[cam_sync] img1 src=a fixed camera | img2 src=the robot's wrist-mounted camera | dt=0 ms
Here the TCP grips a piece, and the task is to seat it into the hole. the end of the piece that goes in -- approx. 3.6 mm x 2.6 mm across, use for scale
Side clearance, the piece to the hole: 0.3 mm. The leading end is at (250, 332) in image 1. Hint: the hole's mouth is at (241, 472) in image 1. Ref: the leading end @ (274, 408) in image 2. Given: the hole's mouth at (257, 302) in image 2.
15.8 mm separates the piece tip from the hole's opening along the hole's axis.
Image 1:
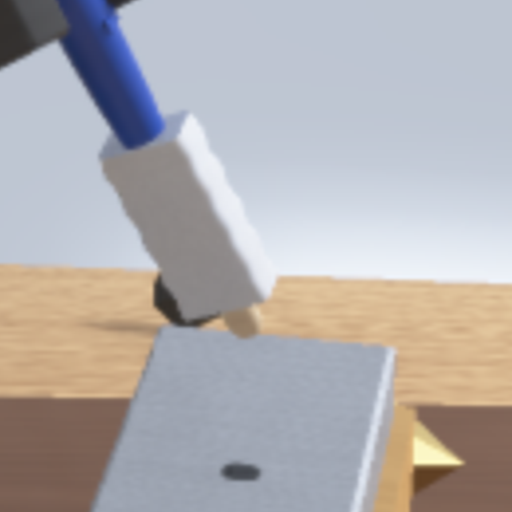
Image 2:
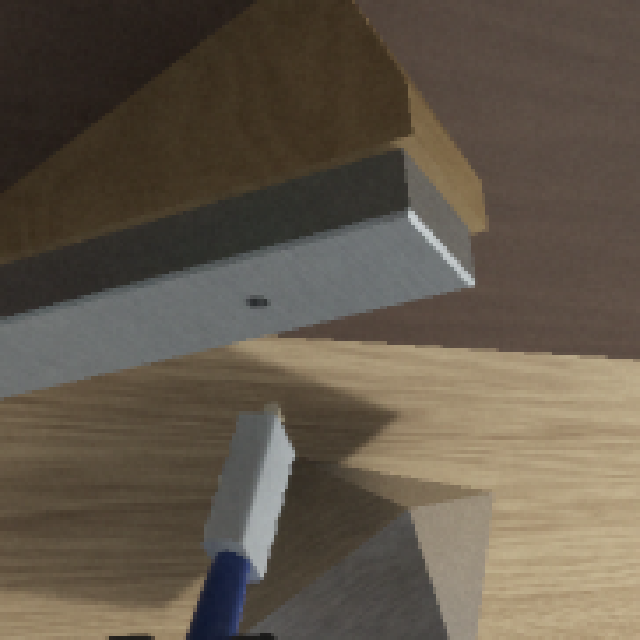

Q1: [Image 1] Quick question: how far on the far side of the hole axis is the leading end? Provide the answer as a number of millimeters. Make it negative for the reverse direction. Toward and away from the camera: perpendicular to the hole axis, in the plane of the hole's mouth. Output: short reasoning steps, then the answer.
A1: Image 1: leading end at (250, 332), hole at (241, 472)
Image 2: leading end at (274, 408), hole at (257, 302)
Let g be the gap along the axis, d the offset away from image 1's camera, and s the offset to the right in image 1
s ≈ 0.8 mm
In image 1 it looks 13.7 mm out along the axis: 0.83 g + 0.56 d = 13.7
In image 2 it looks 14.4 mm out along the axis: 0.92 g - 0.23 d + 0.33 s = 14.4
Solving: g = 15.7 mm, d = 1.2 mm
Answer: 1.2
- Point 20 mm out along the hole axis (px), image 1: (242, 301)
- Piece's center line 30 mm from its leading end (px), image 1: (118, 88)
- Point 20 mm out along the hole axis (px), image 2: (265, 438)
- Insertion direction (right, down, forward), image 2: [-0.04, -0.91, 0.42]
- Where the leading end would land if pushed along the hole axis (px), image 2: (267, 301)
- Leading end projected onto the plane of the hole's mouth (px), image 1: (249, 465)
